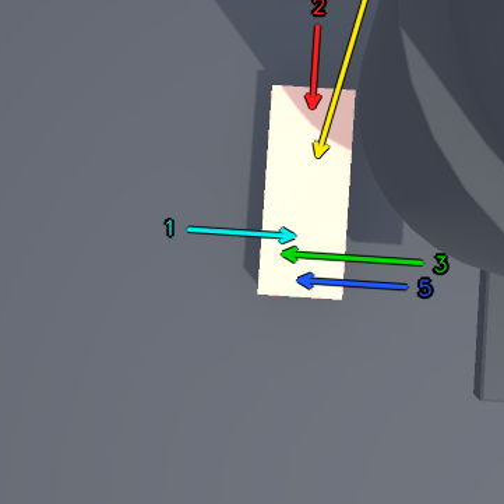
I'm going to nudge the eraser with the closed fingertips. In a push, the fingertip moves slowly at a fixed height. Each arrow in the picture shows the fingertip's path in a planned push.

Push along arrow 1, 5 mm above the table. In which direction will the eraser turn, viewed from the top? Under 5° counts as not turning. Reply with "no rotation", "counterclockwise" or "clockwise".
counterclockwise
